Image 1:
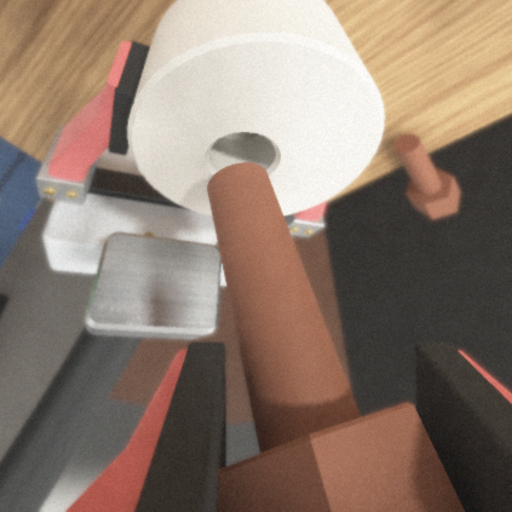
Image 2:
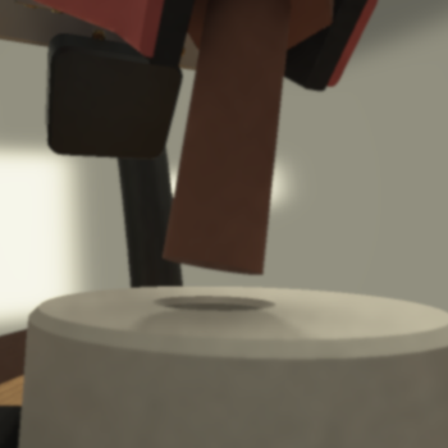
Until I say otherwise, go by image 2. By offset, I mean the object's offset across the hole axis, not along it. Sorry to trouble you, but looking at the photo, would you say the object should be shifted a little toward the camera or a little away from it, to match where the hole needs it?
away
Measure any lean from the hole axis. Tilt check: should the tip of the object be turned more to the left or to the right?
right
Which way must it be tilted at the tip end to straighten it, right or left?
right
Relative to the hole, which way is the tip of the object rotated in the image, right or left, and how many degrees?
Left, 9 degrees
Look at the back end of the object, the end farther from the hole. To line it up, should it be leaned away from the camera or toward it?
Toward it
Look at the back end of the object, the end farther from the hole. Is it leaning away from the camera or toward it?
Away
